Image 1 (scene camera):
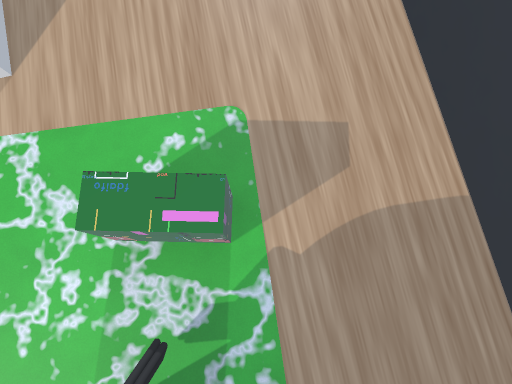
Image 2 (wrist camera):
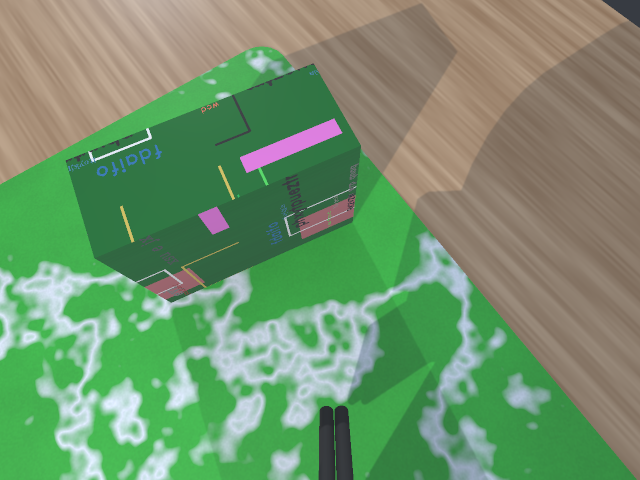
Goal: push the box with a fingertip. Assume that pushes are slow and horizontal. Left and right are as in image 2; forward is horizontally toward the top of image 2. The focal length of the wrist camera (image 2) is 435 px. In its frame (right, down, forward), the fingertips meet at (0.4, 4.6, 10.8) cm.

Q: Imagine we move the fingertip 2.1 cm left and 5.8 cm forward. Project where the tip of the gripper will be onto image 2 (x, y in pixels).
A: (262, 211)

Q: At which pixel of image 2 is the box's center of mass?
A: (234, 196)

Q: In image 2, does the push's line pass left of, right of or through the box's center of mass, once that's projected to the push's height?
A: Right of it

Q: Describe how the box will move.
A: It slides, and turns counterclockwise by about 20° (seen from above).
